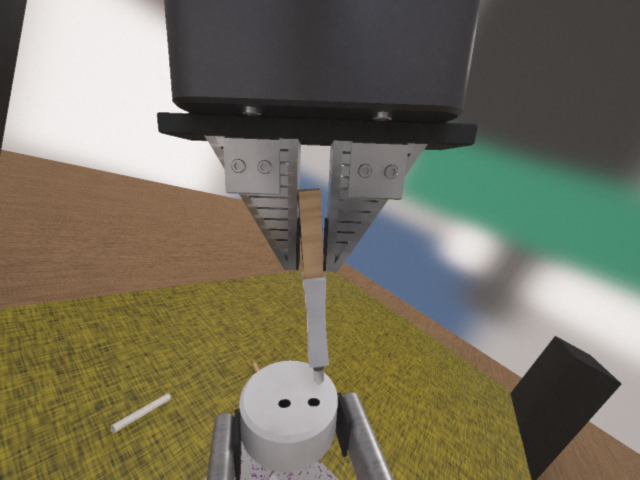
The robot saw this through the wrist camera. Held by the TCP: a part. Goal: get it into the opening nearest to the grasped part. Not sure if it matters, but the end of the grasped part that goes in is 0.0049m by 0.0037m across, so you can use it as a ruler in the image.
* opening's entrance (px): [313, 402]
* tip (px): [319, 383]
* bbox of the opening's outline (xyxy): [308, 398, 319, 406]
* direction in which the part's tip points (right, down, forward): [0.05, 0.94, 0.34]
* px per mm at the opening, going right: 2.2
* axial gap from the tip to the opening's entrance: 12 mm
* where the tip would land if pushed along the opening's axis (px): [318, 404]
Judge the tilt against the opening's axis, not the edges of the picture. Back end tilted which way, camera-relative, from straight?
Toward the camera.
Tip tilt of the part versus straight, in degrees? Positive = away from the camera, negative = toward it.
+6°
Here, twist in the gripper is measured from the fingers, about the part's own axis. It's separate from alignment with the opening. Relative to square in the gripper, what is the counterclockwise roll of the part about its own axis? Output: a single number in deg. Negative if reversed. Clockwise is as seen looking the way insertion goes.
+8
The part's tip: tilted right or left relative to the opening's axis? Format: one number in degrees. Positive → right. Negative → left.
+5
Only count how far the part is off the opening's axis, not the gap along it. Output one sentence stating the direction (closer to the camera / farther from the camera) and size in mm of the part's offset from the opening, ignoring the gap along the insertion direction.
The part is 1 mm closer to the camera.
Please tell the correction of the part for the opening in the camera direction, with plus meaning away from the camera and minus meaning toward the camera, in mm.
+1 mm
